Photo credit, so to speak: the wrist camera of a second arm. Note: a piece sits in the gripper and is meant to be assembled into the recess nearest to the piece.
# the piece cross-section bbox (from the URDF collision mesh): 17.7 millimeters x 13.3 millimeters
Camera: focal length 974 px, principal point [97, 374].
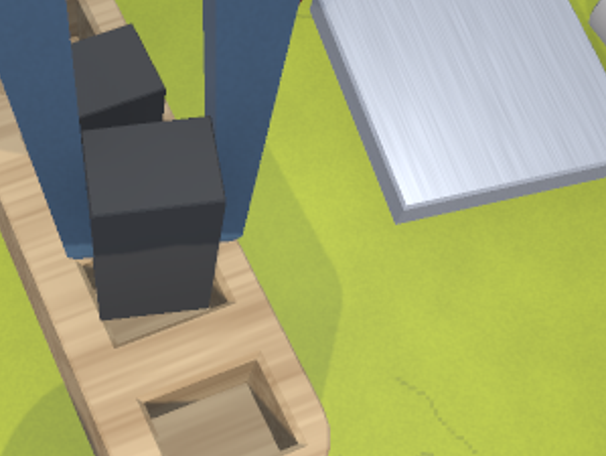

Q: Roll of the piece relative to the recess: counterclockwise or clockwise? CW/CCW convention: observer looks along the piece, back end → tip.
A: Clockwise

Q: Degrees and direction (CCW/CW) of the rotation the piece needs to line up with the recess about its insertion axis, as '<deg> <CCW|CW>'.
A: 16 CCW

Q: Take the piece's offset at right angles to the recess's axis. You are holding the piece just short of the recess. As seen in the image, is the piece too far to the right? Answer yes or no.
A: No

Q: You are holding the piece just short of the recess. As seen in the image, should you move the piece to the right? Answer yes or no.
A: Yes

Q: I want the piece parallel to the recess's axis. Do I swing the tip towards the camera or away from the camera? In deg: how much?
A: 0 deg

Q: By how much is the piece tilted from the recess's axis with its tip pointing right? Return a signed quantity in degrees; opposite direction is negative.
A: 2

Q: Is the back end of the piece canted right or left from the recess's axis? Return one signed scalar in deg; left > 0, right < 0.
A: 2
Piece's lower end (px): [149, 278]
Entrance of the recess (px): [155, 280]
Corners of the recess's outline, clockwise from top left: [82, 262], [190, 222], [229, 299], [117, 341]
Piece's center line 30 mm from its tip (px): [151, 182]
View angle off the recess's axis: 26 deg
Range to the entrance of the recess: 16.2 cm
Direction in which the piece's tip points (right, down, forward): [0.04, 0.34, 0.94]

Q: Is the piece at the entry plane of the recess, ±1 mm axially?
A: Yes
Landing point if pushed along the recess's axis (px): [148, 280]
